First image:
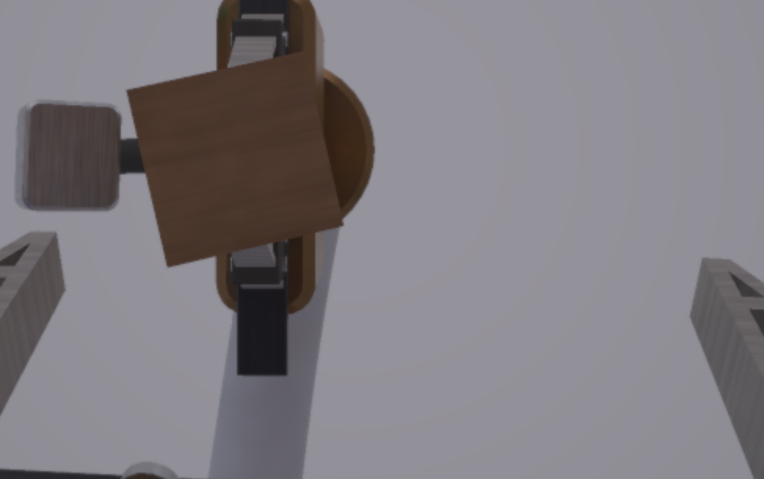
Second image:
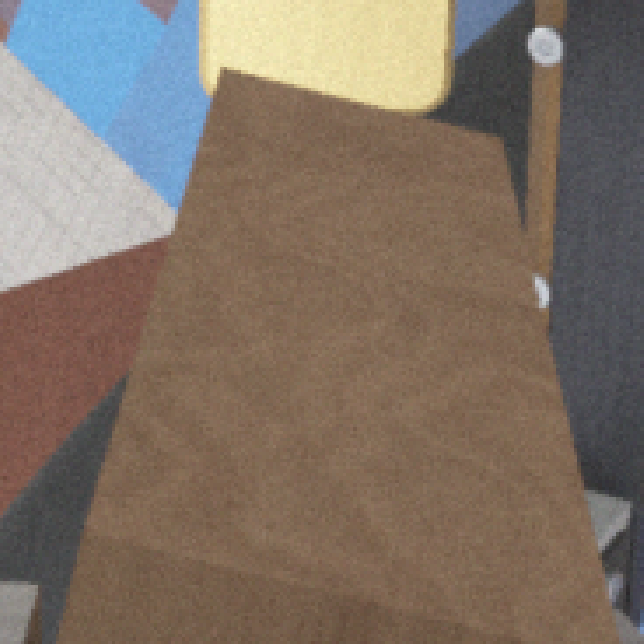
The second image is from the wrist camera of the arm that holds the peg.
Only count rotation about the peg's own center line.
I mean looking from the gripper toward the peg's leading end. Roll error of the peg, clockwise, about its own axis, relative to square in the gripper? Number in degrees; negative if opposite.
13
